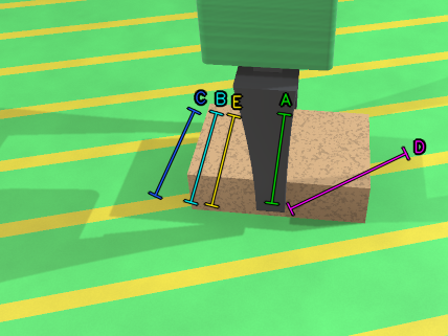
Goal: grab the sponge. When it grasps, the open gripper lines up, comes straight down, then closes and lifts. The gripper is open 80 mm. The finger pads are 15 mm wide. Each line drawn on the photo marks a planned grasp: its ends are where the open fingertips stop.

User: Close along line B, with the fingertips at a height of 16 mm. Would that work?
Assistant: Yes.
